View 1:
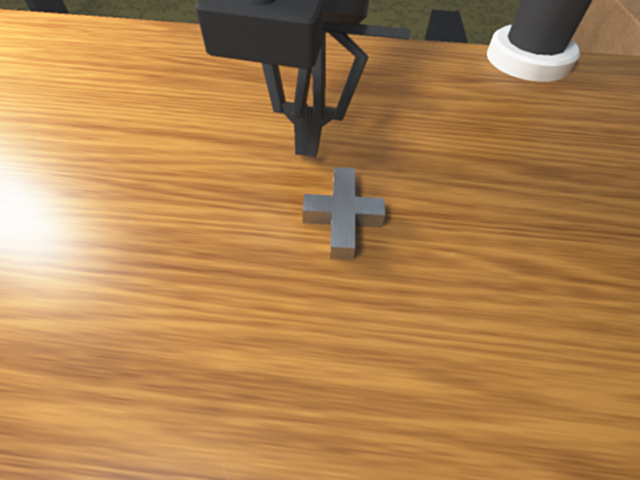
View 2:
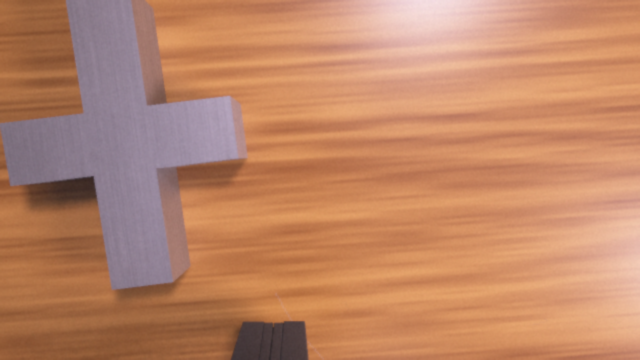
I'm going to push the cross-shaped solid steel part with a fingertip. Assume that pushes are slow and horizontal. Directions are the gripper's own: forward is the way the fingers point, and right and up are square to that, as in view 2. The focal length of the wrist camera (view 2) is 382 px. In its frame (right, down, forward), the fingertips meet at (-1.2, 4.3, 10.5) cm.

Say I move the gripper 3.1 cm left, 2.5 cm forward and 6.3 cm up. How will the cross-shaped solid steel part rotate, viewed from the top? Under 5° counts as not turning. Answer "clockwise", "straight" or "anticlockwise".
anticlockwise
